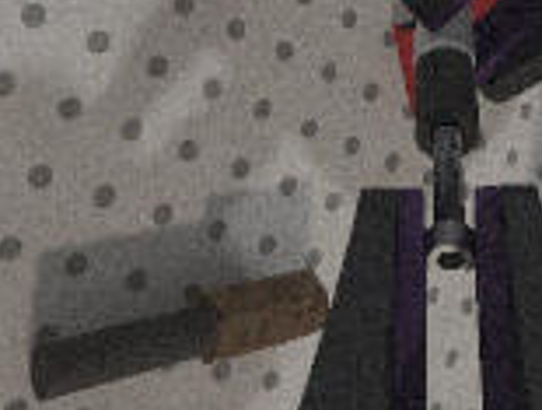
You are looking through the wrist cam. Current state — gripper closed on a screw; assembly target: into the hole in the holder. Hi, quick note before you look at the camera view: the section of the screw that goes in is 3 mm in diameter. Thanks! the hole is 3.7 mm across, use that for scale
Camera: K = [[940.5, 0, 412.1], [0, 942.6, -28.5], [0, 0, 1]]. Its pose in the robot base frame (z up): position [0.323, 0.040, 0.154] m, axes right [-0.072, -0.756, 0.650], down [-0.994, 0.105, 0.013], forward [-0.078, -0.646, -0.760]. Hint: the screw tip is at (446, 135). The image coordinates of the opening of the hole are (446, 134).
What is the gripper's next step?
It's lined up and straight, so guide it straight in.

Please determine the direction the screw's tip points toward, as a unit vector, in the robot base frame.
[0.45, -0.62, -0.65]

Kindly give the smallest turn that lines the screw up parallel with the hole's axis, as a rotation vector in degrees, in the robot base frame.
[0, 0, 0]

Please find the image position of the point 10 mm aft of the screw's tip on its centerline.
(448, 206)

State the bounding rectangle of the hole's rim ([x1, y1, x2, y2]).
[429, 121, 464, 148]

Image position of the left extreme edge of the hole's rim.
(429, 135)

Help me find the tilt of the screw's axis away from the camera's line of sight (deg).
41°

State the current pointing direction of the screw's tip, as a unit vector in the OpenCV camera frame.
[0.01, -0.52, 0.86]

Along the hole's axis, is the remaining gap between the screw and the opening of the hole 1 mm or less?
Yes

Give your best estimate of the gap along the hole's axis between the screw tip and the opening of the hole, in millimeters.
0.1 mm

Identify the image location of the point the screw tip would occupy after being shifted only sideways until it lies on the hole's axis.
(446, 135)

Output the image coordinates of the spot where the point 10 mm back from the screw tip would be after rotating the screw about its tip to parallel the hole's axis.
(448, 206)

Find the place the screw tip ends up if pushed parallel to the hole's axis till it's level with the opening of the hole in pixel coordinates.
(446, 134)

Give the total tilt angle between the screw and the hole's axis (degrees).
0°
